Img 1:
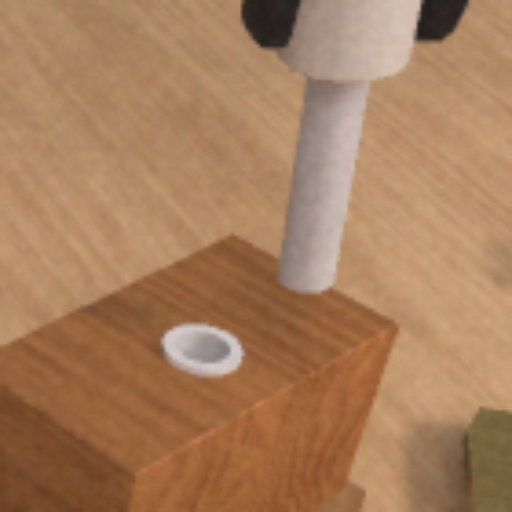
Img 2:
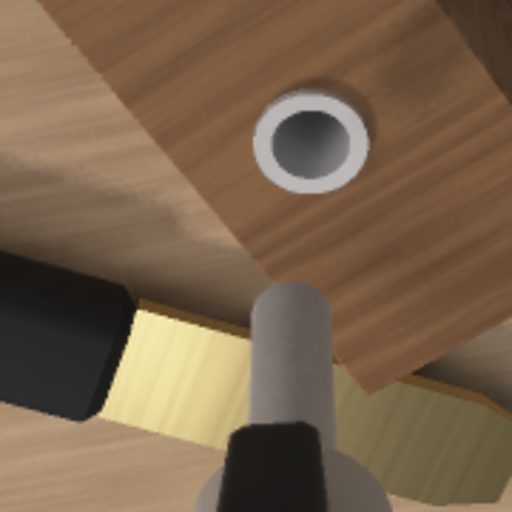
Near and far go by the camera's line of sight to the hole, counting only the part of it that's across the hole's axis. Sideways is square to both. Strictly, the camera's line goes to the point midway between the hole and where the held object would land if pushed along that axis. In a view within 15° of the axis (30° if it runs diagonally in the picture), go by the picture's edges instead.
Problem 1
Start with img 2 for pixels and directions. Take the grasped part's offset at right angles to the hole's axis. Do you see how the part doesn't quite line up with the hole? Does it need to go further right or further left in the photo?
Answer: It needs to go further right.

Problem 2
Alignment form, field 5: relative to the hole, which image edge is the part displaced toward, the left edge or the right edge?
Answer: Left edge

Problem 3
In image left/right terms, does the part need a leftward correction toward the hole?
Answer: No

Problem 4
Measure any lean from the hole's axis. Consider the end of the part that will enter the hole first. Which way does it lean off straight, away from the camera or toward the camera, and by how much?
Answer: Away from the camera, 6°

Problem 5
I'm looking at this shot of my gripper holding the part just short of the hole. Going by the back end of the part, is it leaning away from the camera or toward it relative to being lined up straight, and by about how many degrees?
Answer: Toward the camera, 6°

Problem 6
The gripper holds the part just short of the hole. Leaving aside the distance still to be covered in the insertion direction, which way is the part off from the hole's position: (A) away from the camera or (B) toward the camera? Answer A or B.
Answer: A

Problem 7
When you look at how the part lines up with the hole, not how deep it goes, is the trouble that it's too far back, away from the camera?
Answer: Yes

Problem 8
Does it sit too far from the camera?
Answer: Yes.
